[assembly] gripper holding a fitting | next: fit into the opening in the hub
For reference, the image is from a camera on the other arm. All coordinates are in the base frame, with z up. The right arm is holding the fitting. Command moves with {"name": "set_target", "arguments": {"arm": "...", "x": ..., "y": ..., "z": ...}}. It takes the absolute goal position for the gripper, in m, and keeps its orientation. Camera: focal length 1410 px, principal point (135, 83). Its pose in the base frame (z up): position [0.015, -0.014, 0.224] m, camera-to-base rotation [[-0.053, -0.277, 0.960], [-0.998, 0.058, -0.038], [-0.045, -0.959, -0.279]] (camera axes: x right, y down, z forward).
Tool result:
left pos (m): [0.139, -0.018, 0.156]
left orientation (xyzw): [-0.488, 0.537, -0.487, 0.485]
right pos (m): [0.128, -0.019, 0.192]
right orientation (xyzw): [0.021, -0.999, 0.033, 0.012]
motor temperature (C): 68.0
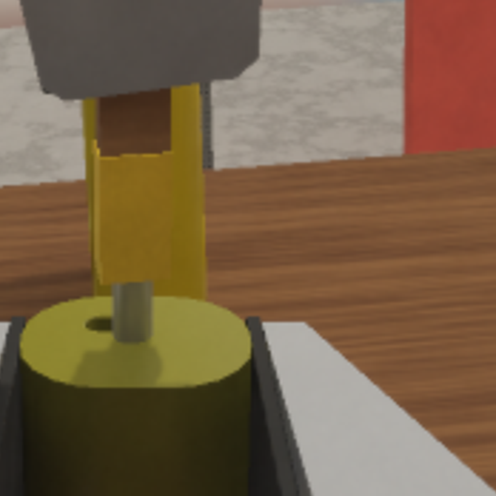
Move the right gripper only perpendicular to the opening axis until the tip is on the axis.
{"name": "set_target", "arguments": {"arm": "right", "x": 0.131, "y": -0.017, "z": 0.192}}
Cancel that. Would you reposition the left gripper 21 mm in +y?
{"name": "set_target", "arguments": {"arm": "left", "x": 0.139, "y": 0.003, "z": 0.156}}
